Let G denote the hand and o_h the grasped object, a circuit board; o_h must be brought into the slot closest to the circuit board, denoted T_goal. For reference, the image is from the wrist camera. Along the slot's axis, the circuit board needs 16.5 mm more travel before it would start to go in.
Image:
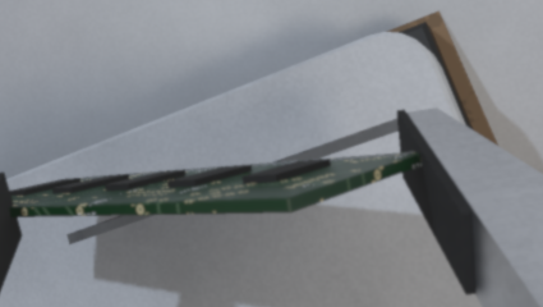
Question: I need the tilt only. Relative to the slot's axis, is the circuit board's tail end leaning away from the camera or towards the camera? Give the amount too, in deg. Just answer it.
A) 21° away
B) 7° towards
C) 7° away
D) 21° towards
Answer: A

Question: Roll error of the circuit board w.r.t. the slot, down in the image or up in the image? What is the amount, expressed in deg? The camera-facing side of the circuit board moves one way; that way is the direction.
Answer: Down, 13°

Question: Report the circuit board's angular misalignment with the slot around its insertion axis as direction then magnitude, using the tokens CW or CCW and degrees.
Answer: CW 13

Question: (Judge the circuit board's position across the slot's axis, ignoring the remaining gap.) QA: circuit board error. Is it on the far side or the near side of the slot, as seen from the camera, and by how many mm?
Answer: Near side, 7 mm

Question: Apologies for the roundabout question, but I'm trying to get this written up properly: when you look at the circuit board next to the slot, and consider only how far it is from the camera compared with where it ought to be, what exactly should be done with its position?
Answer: Move it farther from the camera

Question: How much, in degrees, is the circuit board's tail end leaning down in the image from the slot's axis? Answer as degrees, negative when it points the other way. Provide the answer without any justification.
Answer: 3

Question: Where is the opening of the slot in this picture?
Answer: (226, 184)

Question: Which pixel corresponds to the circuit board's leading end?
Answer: (224, 170)

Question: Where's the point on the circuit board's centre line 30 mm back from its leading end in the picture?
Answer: (87, 205)

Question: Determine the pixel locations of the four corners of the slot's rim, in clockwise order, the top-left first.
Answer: (70, 232), (408, 114), (413, 126), (73, 243)

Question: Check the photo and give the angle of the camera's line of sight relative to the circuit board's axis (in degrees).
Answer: 42°

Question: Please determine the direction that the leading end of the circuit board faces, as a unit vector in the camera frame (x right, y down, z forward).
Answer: [0.68, -0.02, 0.73]

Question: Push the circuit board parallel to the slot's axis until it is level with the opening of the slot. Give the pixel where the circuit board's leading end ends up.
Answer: (255, 165)
